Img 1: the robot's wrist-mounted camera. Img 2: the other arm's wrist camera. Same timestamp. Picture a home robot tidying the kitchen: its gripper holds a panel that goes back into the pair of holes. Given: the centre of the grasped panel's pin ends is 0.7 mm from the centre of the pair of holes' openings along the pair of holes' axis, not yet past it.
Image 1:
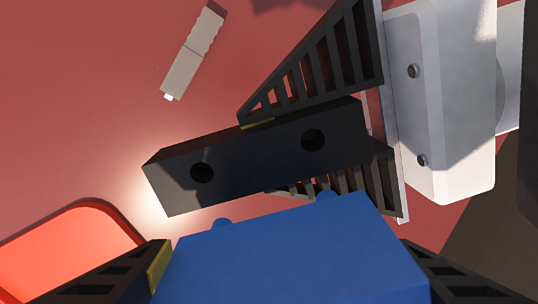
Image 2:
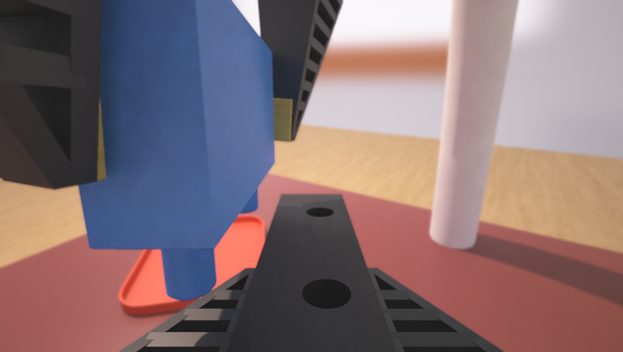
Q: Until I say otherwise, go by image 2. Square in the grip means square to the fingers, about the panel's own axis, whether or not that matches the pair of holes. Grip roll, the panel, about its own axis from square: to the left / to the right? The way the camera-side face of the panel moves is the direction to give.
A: right
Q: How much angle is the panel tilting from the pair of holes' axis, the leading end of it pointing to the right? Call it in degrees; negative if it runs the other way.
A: 0
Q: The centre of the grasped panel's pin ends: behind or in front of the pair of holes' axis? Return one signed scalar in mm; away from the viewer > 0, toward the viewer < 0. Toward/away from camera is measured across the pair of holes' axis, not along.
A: 3.8
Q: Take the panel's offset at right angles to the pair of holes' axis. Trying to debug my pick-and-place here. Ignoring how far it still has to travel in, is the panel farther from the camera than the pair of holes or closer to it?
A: Farther
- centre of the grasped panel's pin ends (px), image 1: x=274, y=212
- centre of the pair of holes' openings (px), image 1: x=256, y=157
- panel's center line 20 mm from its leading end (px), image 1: x=276, y=246
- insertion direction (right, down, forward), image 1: [-0.02, -0.36, 0.93]
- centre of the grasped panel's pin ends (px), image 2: x=225, y=238
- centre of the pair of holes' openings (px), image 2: x=322, y=241
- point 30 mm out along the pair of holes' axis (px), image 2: x=323, y=123
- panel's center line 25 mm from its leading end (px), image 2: x=219, y=141
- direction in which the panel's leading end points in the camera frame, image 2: [0.00, 0.97, 0.23]
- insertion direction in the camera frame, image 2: [0.00, 0.97, 0.23]
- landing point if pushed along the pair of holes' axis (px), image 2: x=226, y=240
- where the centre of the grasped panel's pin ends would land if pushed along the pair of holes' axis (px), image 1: x=273, y=211
